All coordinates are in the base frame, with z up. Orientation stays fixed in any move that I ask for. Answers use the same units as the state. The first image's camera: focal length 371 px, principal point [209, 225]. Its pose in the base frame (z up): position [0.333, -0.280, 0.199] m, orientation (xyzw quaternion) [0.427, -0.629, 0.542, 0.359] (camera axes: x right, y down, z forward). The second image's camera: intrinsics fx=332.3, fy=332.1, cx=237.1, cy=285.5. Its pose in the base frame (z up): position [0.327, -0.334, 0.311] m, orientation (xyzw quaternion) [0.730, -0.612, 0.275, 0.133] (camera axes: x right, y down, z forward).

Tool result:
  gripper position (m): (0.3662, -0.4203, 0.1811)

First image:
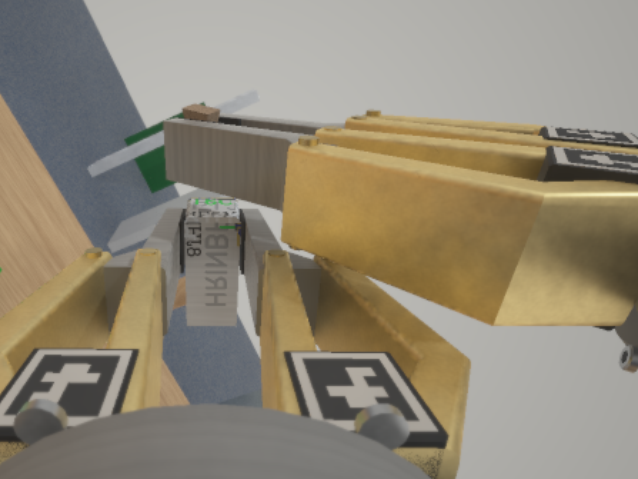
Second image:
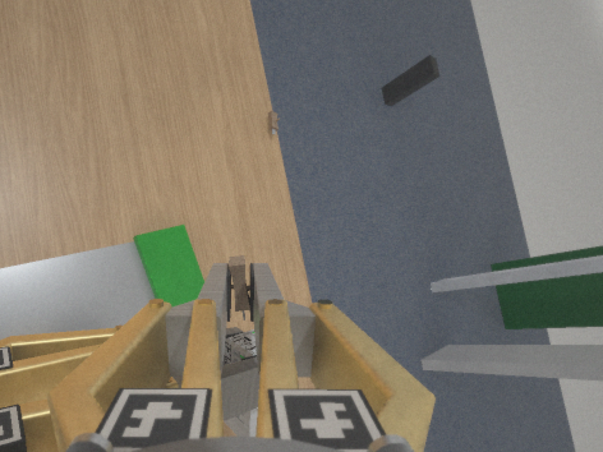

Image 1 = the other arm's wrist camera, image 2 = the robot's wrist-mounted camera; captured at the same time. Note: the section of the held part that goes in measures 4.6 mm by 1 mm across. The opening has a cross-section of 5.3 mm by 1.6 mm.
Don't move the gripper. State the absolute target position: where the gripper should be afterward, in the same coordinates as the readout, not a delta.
(0.3662, -0.4203, 0.1811)
